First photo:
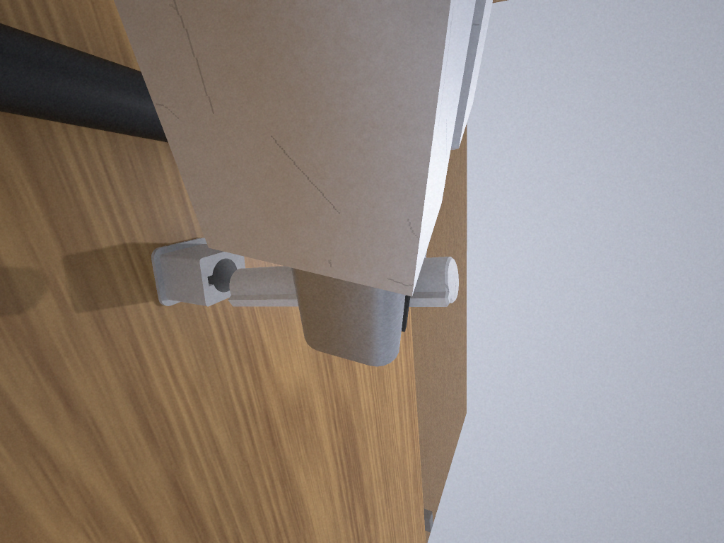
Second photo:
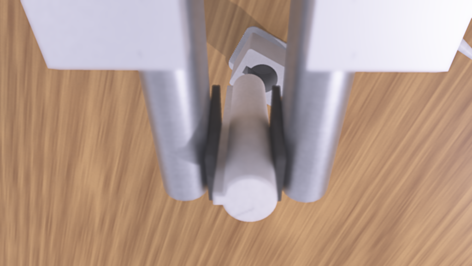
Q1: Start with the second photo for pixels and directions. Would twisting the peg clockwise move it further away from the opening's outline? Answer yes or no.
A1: No
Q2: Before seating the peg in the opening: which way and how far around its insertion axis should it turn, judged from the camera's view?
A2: clockwise 29°
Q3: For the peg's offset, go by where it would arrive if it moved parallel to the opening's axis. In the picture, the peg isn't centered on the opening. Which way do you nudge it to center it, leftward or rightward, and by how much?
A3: Rightward, 4.0 mm
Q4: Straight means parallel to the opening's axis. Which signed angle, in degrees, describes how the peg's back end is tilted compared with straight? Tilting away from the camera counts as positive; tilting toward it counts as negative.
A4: -7°
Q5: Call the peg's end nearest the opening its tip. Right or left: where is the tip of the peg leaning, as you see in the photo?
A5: left
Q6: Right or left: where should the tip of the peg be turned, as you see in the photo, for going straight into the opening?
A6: right
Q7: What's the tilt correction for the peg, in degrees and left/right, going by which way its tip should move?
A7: 3° right
